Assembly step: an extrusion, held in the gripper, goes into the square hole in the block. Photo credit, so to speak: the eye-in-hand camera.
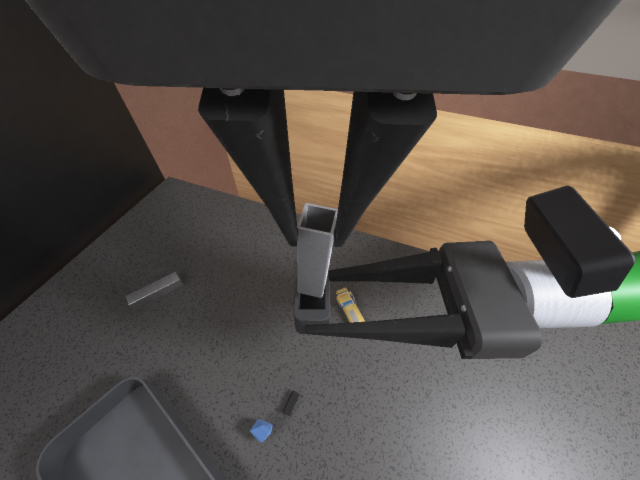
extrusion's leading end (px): [312, 283]
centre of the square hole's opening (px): [312, 296]
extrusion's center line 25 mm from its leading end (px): [314, 267]
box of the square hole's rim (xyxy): [297, 284, 325, 309]
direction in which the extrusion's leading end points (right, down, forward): [-0.06, 0.60, 0.80]
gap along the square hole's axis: 11.7 mm
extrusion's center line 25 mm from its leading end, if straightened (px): [312, 266]
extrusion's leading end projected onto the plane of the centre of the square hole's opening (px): [312, 291]
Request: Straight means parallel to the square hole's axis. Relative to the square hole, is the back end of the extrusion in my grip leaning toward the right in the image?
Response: Yes
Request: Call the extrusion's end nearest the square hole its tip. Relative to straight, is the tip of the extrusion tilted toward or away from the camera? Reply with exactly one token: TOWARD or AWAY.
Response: AWAY
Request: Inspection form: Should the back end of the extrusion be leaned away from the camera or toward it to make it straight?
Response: The back end should be leaned 2° away from the camera.
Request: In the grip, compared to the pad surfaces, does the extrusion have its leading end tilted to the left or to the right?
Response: left
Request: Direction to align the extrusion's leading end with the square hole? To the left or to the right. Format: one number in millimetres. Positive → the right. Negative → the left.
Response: -0.3
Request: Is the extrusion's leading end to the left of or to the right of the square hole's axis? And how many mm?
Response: right, 0.3 mm
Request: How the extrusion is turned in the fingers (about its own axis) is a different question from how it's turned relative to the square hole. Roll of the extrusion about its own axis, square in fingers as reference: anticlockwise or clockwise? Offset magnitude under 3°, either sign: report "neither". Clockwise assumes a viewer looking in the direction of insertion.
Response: clockwise
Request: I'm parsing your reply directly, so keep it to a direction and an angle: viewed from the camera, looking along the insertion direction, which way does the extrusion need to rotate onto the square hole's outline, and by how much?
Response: counterclockwise 12°
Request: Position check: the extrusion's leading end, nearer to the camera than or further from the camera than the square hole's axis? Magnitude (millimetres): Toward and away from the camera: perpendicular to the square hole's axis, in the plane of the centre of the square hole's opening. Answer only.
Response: further, 5.2 mm
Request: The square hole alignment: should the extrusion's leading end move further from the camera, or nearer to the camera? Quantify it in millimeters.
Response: nearer, 5.2 mm
